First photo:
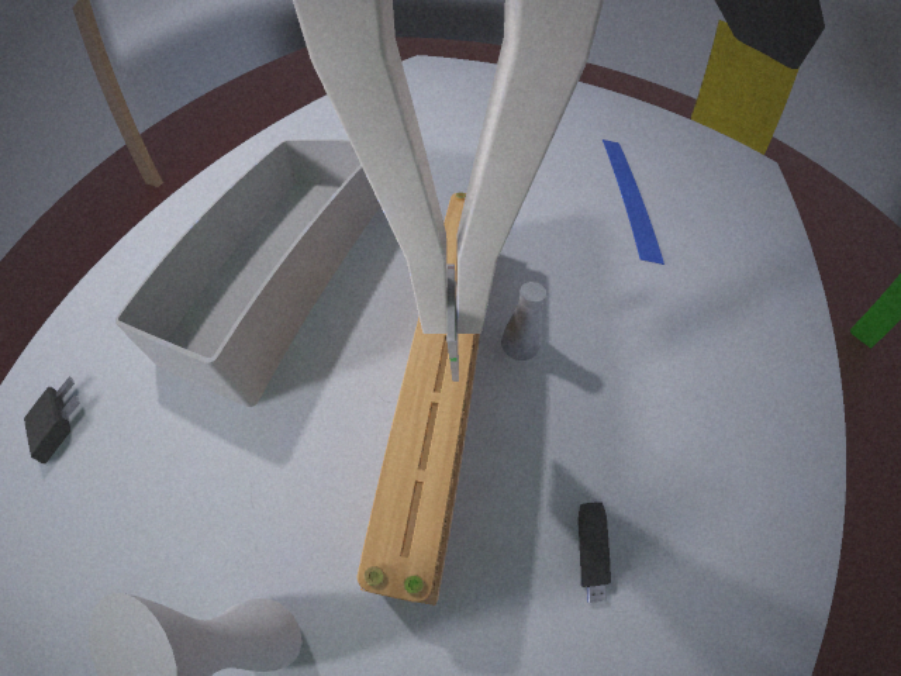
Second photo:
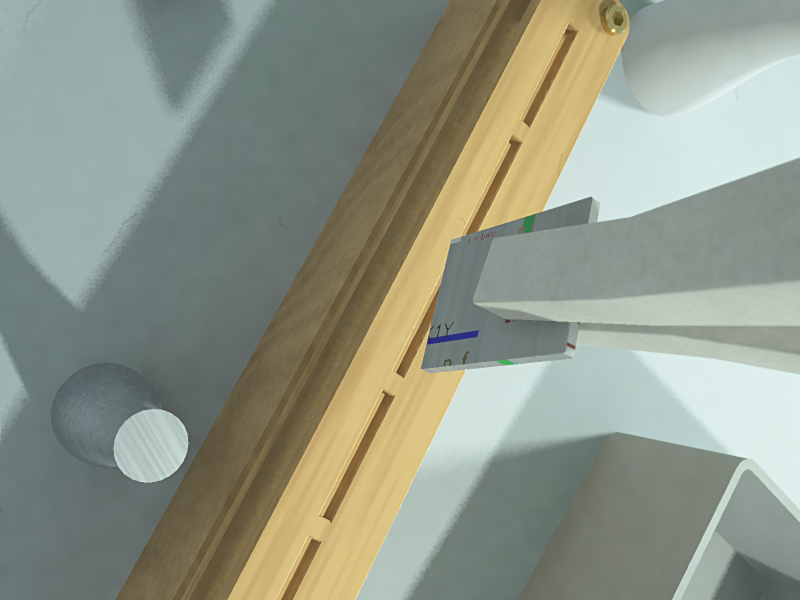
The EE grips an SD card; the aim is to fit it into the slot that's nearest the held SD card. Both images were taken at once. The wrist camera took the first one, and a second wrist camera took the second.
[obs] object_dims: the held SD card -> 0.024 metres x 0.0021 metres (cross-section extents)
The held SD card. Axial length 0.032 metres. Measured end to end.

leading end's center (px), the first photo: [455, 348]
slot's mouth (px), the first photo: [443, 362]
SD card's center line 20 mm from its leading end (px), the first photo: [453, 321]
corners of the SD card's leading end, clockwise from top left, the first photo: [452, 317], [458, 317], [458, 381], [452, 381]
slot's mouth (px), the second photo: [427, 315]
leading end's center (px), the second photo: [440, 305]
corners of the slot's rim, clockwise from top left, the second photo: [451, 256], [460, 263], [403, 377], [393, 370]
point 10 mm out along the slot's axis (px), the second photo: [458, 317]
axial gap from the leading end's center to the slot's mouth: 10.2 mm
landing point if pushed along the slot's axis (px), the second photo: [409, 304]
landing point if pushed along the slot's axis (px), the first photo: [455, 363]
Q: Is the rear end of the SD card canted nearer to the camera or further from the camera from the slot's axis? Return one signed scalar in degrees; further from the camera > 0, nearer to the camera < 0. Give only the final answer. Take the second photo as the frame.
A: 6
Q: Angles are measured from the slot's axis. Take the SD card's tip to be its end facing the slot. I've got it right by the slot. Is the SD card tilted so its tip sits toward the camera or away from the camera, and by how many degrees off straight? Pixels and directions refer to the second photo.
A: Tip toward the camera, 6°
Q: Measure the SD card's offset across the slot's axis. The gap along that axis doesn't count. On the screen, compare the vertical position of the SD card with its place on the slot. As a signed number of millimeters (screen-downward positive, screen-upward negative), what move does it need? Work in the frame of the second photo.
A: +2.0 mm
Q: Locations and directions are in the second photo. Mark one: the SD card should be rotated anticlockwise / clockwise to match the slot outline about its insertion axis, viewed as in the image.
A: clockwise
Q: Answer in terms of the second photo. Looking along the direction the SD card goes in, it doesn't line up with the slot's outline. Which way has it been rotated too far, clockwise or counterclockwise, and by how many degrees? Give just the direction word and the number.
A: counterclockwise 9
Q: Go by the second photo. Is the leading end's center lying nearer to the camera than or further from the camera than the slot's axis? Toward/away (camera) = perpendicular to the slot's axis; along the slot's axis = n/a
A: nearer
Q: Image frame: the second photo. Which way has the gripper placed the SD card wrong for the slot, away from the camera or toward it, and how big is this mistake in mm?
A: Toward the camera, 3.9 mm.
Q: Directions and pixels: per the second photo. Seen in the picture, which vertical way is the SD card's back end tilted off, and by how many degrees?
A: Up, 9°
